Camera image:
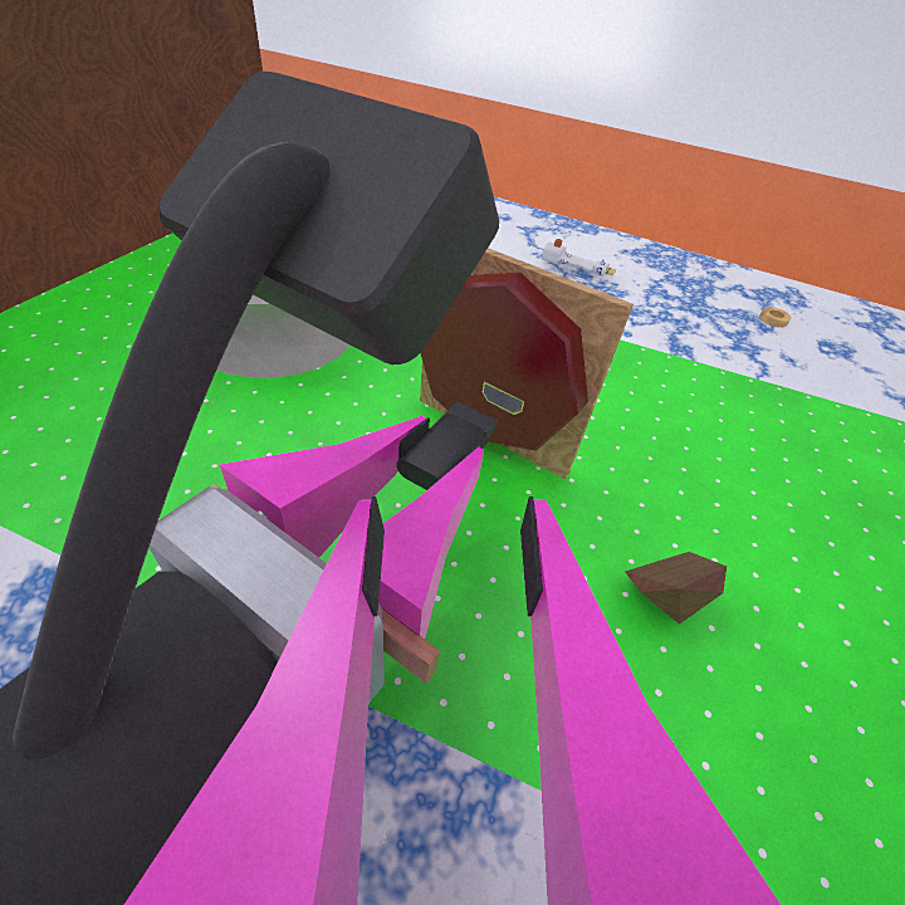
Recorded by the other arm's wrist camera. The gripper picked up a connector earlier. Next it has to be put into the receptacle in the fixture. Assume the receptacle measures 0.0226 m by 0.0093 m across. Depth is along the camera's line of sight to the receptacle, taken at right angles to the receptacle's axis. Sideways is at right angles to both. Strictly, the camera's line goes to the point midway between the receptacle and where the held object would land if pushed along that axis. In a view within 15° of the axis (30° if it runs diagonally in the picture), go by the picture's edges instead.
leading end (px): (475, 417)
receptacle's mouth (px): (502, 399)
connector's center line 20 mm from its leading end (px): (453, 441)
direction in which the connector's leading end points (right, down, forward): [0.53, -0.57, 0.63]
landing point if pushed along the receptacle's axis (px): (503, 392)
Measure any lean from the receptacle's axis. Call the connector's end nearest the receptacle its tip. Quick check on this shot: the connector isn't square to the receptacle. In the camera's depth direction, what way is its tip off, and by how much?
Away from the camera, 1.7°
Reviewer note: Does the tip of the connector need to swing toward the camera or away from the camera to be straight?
The tip needs to swing 1.7° toward the camera.
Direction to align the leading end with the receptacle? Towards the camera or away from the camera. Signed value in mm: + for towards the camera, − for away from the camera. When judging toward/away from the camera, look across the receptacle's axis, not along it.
-4.5
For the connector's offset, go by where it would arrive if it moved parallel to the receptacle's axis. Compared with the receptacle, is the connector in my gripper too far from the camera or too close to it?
It's too close to the camera.
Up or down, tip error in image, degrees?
Up 2.9°
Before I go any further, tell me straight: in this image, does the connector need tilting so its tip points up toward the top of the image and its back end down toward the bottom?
No
